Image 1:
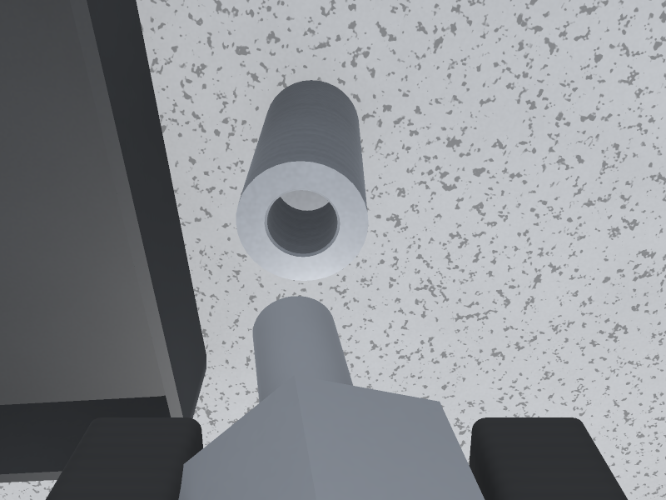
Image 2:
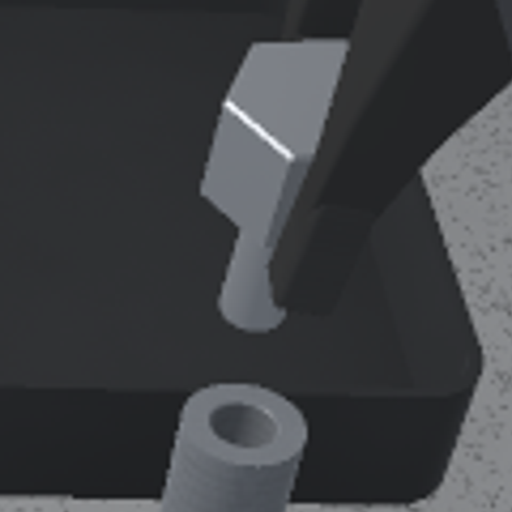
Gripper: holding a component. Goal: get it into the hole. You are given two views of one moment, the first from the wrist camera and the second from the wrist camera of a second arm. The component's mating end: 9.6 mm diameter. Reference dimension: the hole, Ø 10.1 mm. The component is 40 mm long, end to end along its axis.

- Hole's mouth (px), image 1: (302, 223)
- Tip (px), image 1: (294, 331)
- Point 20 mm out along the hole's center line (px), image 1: (294, 298)
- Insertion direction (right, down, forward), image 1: [0.00, -0.47, 0.88]
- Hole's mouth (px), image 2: (244, 424)
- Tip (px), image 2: (252, 306)
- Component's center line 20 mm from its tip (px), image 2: (284, 206)
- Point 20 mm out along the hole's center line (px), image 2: (270, 320)
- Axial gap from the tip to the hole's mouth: 22 mm
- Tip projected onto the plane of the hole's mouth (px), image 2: (224, 422)
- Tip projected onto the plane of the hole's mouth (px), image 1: (302, 242)
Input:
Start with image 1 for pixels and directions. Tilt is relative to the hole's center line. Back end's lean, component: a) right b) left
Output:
a
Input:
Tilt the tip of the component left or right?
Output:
Right
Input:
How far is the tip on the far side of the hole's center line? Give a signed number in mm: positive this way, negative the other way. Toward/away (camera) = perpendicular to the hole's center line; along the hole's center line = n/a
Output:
3
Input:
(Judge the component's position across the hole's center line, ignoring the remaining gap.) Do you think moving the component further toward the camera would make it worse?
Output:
No
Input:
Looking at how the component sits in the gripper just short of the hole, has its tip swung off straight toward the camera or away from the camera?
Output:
Its tip has swung 2° away from the camera.
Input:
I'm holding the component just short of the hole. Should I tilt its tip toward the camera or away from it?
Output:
Toward the camera.
